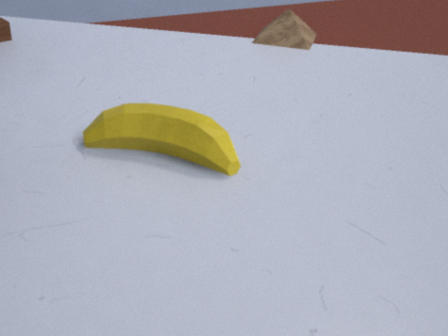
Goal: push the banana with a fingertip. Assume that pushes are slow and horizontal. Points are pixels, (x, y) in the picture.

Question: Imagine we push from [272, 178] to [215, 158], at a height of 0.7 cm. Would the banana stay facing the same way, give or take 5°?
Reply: Yes.
